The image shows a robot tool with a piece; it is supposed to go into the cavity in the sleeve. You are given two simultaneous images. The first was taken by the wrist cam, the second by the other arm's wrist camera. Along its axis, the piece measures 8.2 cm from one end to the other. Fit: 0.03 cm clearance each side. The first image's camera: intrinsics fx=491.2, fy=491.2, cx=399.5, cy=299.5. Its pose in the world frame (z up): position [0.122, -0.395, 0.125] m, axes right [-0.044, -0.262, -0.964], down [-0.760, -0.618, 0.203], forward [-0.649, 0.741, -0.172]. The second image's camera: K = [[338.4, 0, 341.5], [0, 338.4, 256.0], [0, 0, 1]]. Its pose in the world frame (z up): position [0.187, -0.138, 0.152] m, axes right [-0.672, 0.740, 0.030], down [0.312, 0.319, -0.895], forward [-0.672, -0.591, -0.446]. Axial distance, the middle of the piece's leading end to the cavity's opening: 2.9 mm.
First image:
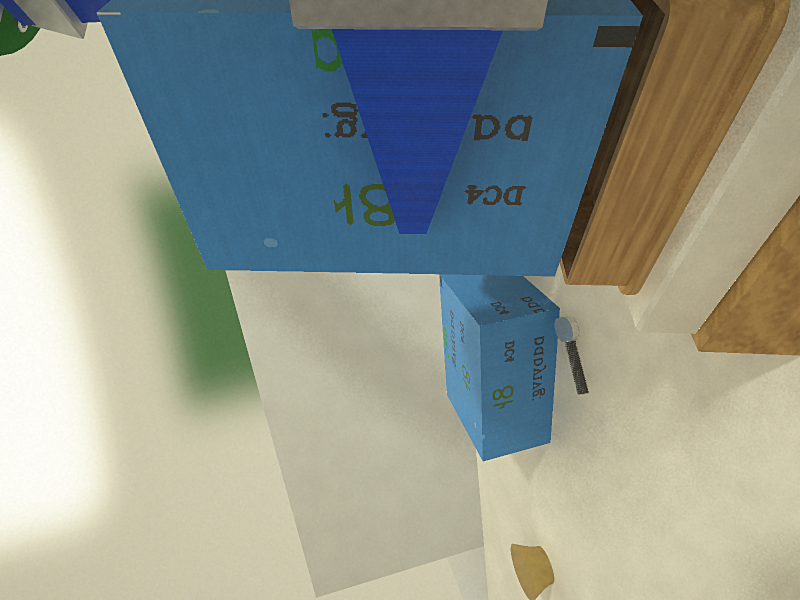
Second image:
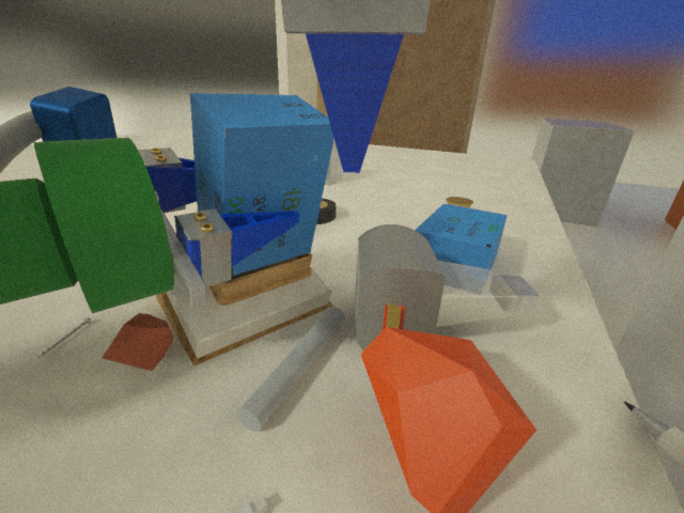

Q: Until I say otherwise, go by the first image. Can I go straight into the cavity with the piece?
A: Yes. It's lined up and straight, so slide it straight in.
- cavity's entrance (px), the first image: [583, 124]
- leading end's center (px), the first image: [569, 123]
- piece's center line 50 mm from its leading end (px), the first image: [338, 120]
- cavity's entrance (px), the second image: [255, 248]
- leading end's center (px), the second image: [256, 244]
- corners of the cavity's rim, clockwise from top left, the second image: [198, 240], [280, 221], [310, 255], [224, 282]
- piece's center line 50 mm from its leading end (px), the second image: [261, 171]
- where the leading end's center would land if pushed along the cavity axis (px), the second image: [256, 248]
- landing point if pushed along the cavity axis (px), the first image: [583, 123]
